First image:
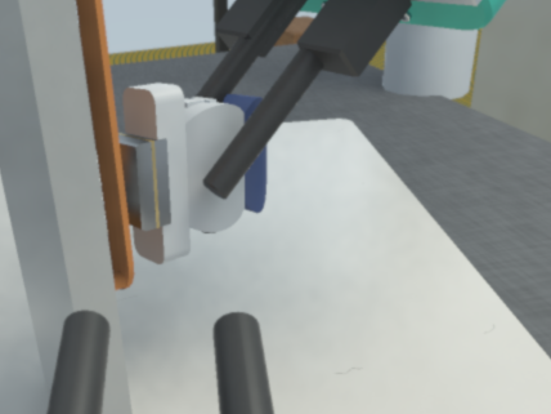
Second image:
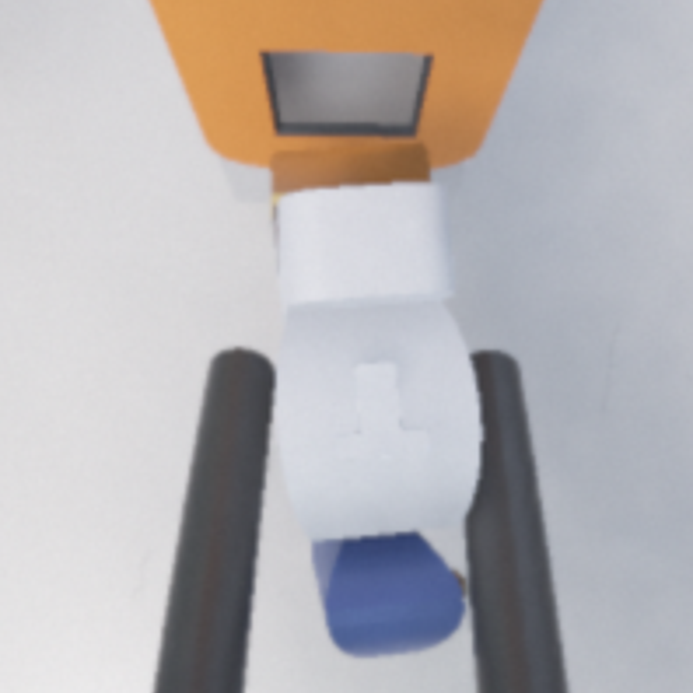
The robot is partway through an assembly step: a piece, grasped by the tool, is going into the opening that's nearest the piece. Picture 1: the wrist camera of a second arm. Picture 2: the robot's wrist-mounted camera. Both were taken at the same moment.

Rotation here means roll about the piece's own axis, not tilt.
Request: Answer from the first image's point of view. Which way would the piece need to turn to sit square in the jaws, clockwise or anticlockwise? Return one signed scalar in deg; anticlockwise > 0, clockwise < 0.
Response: -5

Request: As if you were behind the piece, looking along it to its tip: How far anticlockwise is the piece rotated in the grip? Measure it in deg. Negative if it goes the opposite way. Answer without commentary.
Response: -5
